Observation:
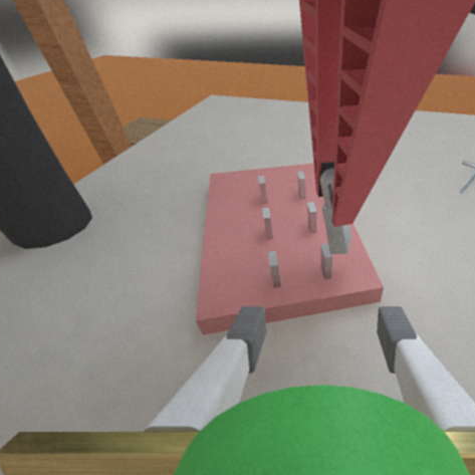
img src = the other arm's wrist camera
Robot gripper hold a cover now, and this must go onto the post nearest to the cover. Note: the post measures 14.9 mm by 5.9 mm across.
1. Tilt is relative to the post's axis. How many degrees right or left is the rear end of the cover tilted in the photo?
10° left.

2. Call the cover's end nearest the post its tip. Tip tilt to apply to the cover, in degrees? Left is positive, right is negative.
+10°

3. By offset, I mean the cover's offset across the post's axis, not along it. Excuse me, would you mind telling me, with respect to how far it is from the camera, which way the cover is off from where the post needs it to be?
Too far from the camera

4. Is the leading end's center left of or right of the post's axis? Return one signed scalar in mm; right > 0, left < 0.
11

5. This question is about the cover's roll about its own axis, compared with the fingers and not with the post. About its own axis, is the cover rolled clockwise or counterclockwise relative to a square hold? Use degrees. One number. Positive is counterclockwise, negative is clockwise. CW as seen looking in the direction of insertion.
-29

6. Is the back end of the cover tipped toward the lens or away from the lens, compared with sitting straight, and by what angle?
Away from the lens, 5°

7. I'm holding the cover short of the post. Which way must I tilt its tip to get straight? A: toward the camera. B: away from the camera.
B

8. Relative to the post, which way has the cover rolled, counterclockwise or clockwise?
Clockwise
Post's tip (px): (326, 250)
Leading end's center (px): (341, 245)
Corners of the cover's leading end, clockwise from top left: (335, 236), (352, 236), (348, 254), (330, 254)
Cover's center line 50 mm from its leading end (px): (331, 185)
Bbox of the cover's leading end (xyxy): [330, 236, 352, 254]
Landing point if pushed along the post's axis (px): (341, 246)
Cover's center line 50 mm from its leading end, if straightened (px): (345, 188)
